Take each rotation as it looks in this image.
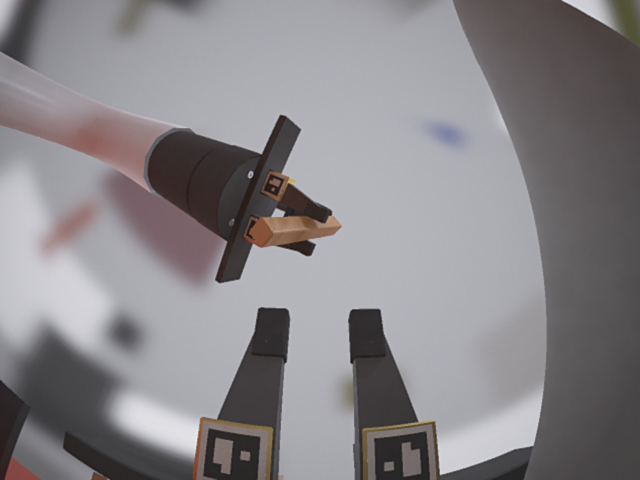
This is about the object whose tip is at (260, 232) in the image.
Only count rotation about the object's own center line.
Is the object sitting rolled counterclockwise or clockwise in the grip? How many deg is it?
Clockwise, 24°
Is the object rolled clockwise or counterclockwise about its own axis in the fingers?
Clockwise
